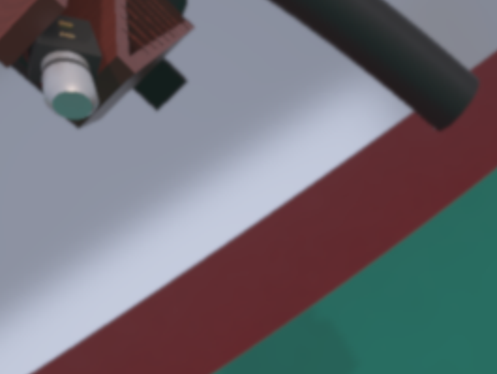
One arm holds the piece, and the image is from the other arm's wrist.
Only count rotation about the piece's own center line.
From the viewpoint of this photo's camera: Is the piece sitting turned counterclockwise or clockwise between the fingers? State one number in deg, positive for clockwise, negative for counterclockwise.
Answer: -30
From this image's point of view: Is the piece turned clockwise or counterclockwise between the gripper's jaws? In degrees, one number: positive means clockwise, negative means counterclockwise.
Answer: -30
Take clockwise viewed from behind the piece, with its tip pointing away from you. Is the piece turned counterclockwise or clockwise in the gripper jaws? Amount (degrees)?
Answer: clockwise, 30°
